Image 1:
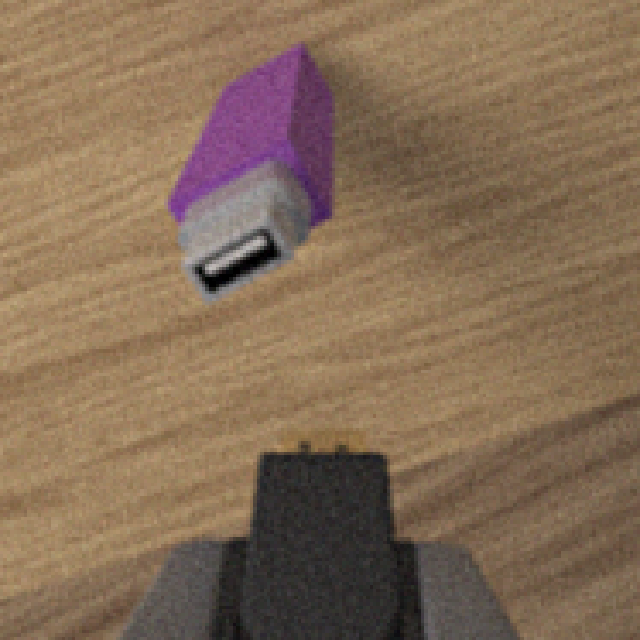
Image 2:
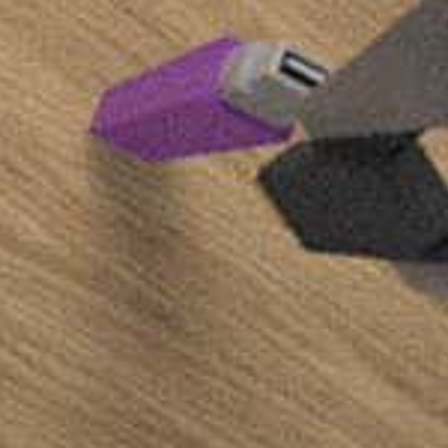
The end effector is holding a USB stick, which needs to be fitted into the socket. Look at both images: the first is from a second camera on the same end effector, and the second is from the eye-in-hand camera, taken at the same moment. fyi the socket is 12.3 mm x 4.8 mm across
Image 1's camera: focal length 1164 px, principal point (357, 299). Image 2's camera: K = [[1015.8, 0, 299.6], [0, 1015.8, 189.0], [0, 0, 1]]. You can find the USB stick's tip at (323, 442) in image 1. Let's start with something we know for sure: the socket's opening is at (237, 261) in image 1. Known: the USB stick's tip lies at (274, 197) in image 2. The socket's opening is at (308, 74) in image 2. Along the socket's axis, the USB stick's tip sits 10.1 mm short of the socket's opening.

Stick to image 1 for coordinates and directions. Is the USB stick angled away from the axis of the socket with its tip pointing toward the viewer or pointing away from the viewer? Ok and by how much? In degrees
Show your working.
Tip at (323, 442)
30 mm back along its center line: (321, 560)
If it were straight, that would be at (321, 560)
The difference has a component of 0.0 px toward the viewer
At about 7.31 px/mm, that's 0.0 / 7.31 = 0.0 mm
Its back end leans asin(0.0 / 30) = 0° that way
Answer: 0°

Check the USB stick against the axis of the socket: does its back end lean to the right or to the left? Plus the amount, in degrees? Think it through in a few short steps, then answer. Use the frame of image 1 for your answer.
Tip at (323, 442)
30 mm back along its center line: (321, 560)
If it were straight, that would be at (321, 560)
The difference has a component of 0.0 px to the left
At about 8.46 px/mm, that's 0.0 / 8.46 = 0.0 mm
Its back end leans asin(0.0 / 30) = 0° that way
Answer: 0°

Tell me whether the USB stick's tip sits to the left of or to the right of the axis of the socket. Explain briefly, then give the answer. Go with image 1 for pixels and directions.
Tip at (323, 442), socket at (237, 261)
Gap along the axis ≈ 10.1 mm
Pushed straight in, it lands at (324, 411)
Its miss has a component of 101.9 px to the right
Scale that way ≈ 6.83 px/mm
Offset = 101.9 / 6.83 = 14.9 mm
Answer: Right

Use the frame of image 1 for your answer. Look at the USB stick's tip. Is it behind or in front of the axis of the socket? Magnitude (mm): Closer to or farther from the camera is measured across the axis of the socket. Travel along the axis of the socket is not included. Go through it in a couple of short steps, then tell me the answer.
Image 1: tip at (323, 442), socket at (237, 261)
Image 2: tip at (274, 197), socket at (308, 74)
Let g be the gap along the axis, d the offset away from image 1's camera, and s the offset to the right in image 1
s ≈ 14.9 mm
In image 1 it looks 22.1 mm out along the axis: 0.33 g + 0.94 d - 0.13 s = 22.1
In image 2 it looks -12.0 mm out along the axis: 0.43 g - 0.88 d + 0.21 s = -12.0
Solving: g = 10.0 mm, d = 22.1 mm
Answer: Behind, 22.1 mm

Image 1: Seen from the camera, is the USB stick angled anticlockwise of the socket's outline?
No

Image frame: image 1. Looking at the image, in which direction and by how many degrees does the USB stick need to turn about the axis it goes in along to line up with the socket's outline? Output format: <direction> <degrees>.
counterclockwise 30
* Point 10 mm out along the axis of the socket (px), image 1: (231, 285)
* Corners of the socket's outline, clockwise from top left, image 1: (191, 267), (266, 227), (283, 255), (209, 295)
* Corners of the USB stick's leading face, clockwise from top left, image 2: (246, 177), (265, 163), (300, 216), (282, 231)
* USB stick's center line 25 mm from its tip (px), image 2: (334, 196)
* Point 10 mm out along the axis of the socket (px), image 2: (330, 68)
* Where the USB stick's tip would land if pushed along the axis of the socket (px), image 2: (253, 198)

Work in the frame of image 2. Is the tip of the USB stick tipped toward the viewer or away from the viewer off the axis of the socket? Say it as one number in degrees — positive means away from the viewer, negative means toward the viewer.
0

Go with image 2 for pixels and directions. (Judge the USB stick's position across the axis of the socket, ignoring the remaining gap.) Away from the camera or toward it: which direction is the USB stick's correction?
Away from the camera.
